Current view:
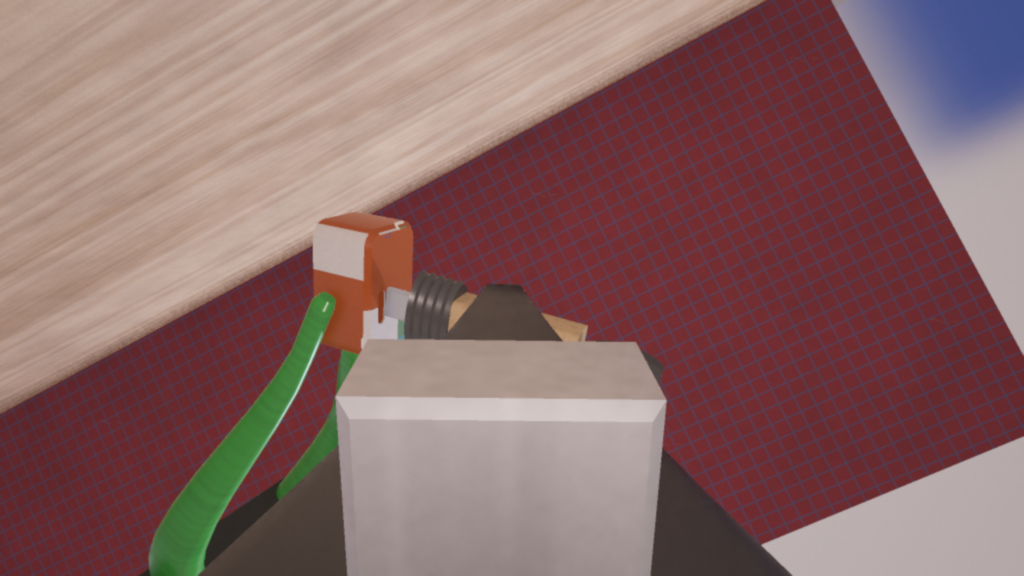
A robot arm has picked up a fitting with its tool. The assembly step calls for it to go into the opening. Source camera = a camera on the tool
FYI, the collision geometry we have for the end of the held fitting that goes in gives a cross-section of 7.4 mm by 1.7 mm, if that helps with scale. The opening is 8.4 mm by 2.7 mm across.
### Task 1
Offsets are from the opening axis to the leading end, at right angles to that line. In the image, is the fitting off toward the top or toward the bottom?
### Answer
Top
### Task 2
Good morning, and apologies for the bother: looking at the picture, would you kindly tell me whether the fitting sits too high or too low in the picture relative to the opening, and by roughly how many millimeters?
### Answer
Too high, by 2 mm
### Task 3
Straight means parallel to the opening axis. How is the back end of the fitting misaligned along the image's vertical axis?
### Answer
Tilted down
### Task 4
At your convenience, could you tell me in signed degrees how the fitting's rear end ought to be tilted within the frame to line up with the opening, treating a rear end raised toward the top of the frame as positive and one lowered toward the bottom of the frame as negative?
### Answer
+2°
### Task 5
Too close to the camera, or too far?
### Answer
Too far.
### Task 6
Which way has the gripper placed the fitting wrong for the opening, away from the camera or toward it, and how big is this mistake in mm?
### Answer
Away from the camera, 1 mm.
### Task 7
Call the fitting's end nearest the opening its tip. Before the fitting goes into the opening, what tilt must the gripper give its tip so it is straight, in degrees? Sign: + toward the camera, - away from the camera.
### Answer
-8°
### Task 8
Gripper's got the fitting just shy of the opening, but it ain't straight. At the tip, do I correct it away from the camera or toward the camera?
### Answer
Away
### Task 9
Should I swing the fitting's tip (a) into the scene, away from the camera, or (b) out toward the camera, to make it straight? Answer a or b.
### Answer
a
